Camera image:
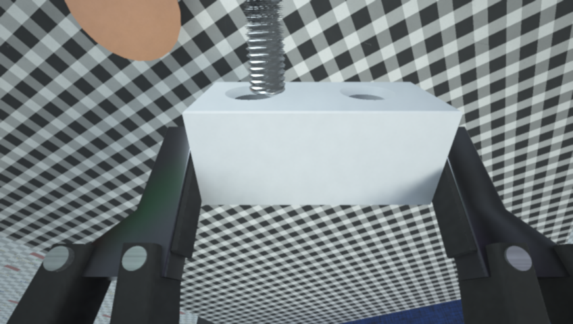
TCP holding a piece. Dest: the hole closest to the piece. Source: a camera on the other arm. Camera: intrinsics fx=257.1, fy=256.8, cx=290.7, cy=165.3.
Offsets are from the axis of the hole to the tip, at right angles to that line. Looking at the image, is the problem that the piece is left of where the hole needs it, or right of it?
It's right of it.
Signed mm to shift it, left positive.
4 mm
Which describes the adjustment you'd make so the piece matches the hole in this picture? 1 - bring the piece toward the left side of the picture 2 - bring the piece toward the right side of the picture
1
